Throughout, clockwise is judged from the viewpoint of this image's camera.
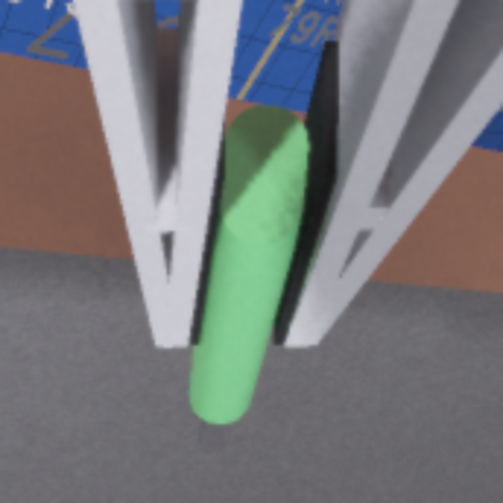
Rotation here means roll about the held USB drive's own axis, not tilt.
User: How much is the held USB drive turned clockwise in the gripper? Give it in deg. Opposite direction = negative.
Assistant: 4
